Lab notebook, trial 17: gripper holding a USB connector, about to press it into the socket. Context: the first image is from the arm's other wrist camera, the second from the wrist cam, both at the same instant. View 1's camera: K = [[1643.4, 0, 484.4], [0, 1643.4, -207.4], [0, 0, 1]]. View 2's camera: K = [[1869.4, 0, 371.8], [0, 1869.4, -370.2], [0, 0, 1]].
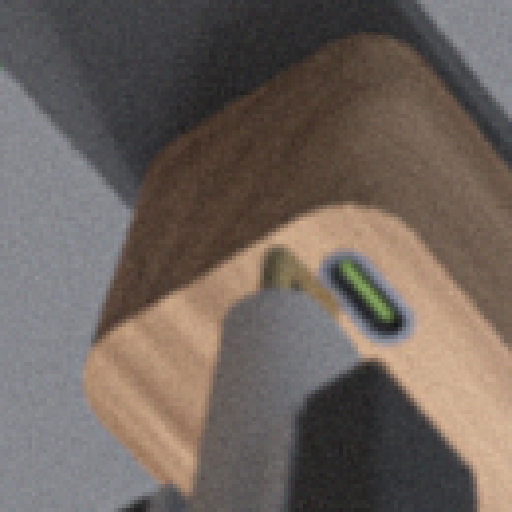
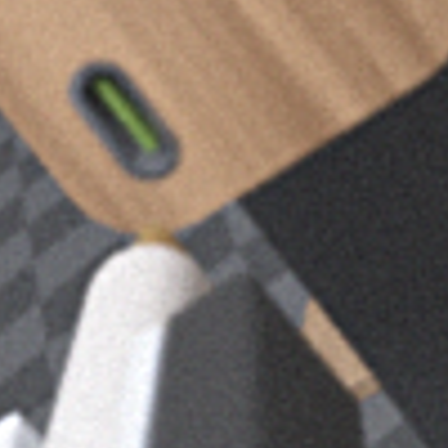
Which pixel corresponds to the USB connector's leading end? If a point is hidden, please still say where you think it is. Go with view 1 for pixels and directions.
[301, 280]

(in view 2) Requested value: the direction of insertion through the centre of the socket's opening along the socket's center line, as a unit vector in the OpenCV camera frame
[-0.01, -0.23, 0.97]

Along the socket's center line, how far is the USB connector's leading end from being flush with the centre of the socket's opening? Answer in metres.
0.007 m

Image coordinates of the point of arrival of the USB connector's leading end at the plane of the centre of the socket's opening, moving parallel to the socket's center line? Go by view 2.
[189, 212]

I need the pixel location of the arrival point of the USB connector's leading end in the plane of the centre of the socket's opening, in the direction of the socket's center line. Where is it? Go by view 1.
[310, 223]

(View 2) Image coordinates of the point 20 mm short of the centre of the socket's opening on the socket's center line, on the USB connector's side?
[85, 275]

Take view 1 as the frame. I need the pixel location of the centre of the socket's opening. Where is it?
[366, 297]

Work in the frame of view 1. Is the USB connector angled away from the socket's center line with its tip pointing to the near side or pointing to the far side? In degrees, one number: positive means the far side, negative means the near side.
-3.9

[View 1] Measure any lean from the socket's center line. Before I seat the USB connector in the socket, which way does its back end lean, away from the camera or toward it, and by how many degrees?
Away from the camera, by 3.9 degrees.

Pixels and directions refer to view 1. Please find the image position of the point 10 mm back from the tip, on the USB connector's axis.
[289, 373]

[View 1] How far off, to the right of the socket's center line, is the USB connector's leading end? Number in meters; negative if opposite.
-0.005

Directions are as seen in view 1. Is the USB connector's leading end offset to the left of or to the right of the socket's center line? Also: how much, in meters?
0.005 m left

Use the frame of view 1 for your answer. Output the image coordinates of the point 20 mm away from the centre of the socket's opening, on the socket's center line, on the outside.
[351, 471]

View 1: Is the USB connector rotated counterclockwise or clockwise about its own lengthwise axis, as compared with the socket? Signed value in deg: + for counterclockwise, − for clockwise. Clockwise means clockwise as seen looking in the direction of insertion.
0.7

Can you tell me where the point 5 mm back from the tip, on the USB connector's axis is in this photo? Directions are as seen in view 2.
[172, 306]

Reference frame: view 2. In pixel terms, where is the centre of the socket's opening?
[125, 121]

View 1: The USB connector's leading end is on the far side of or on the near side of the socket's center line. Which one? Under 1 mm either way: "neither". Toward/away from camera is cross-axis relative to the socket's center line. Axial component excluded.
near side

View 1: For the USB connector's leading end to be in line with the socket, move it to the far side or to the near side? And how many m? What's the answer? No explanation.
0.007 m to the far side

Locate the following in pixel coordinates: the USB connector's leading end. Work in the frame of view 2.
[179, 269]

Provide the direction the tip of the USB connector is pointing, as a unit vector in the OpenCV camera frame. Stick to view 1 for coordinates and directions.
[-0.01, -0.41, 0.91]

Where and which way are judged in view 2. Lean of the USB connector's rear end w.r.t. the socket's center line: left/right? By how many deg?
1.0 degrees left
